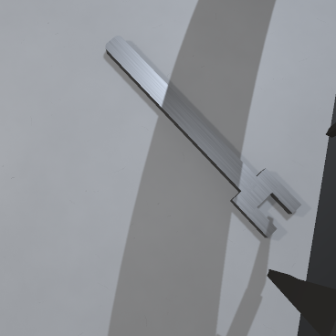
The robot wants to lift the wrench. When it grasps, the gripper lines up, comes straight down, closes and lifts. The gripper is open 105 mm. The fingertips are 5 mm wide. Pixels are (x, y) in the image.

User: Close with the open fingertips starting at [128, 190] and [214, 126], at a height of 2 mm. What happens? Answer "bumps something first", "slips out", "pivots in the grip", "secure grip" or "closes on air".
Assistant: secure grip
